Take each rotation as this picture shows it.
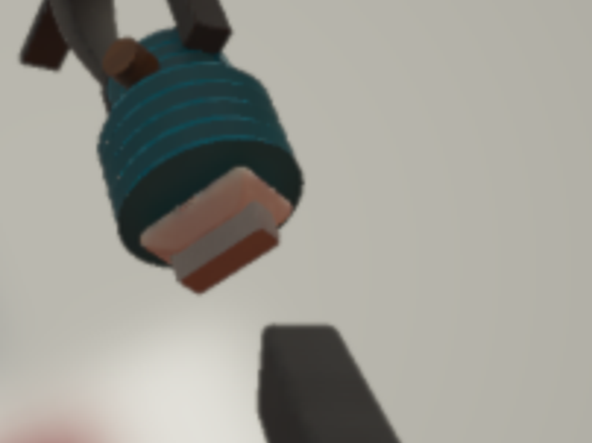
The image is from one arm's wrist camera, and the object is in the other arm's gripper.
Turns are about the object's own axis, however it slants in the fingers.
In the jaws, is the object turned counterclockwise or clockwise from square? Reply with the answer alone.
Clockwise
